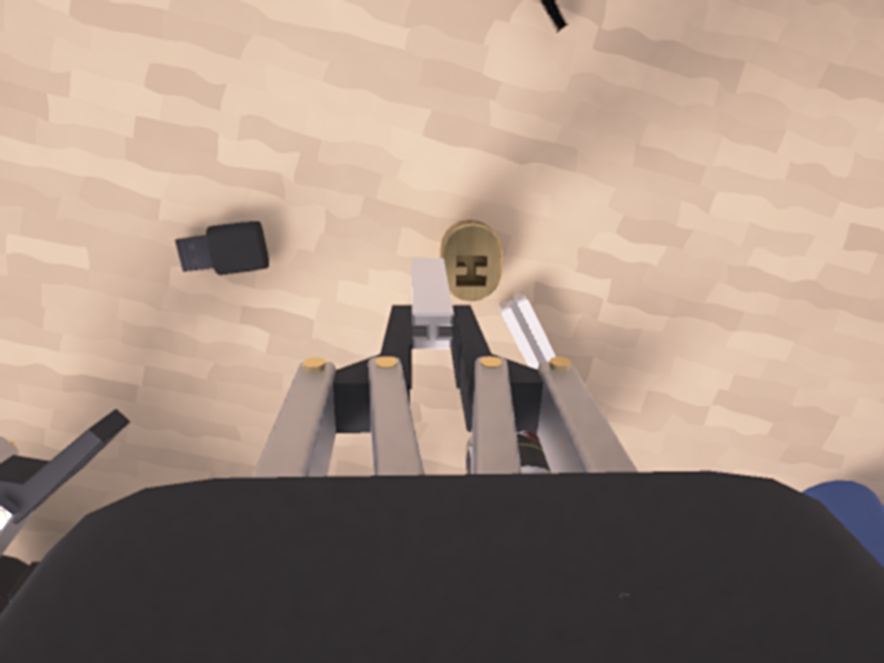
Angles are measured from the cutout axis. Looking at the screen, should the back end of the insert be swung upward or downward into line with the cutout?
upward
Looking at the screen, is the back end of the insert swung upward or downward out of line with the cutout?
downward
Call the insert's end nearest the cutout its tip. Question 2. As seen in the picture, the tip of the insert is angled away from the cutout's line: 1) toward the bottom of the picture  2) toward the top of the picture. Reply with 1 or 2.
2
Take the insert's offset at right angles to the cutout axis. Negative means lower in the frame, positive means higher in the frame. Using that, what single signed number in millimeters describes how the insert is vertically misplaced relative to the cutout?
+1.2 mm
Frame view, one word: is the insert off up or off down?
up
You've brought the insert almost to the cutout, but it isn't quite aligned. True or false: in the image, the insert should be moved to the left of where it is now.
False
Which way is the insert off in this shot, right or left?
It's off to the left.
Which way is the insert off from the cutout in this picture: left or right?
left
